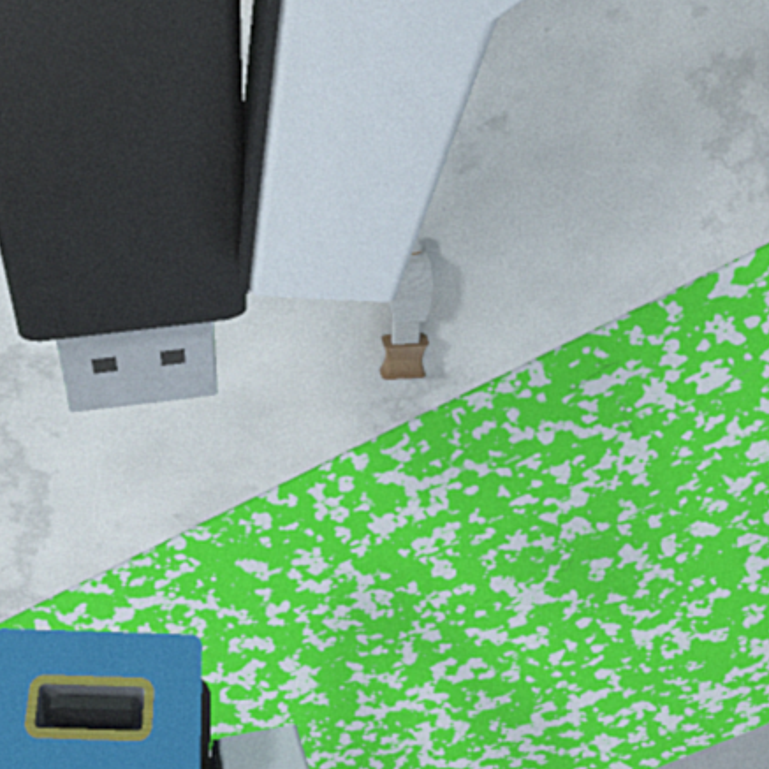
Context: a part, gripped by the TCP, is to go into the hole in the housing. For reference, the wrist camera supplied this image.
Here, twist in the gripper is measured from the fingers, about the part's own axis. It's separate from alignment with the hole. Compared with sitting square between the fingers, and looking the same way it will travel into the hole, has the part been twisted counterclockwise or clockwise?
counterclockwise
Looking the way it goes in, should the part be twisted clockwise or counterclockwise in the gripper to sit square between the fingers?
It should be twisted clockwise in the gripper.
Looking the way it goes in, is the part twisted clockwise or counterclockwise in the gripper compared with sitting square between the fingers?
It's twisted counterclockwise in the gripper.
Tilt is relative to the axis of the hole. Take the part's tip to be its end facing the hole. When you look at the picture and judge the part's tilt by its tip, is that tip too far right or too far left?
The tip is too far right.
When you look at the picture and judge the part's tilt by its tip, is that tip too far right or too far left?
The tip is too far right.
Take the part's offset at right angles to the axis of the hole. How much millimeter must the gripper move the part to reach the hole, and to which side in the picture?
7.0 mm to the left
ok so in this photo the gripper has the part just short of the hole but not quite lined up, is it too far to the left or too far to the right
too far to the right
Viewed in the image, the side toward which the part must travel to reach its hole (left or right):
Left
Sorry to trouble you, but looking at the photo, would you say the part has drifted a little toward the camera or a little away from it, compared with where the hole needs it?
toward
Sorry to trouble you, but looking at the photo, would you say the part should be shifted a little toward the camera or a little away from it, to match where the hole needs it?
away
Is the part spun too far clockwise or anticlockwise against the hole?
anticlockwise
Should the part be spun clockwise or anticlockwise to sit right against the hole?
clockwise
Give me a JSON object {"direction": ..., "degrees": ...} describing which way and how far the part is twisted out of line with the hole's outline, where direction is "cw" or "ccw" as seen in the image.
{"direction": "ccw", "degrees": 8}
